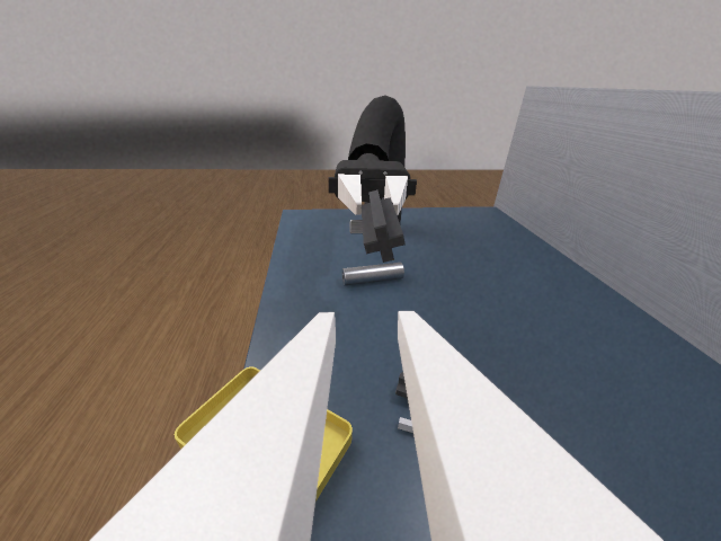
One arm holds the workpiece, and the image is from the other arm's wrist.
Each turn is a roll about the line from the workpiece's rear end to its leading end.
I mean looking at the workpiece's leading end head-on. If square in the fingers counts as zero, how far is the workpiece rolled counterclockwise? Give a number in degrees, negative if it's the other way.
16
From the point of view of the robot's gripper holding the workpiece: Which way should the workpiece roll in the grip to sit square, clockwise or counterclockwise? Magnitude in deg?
16° counterclockwise
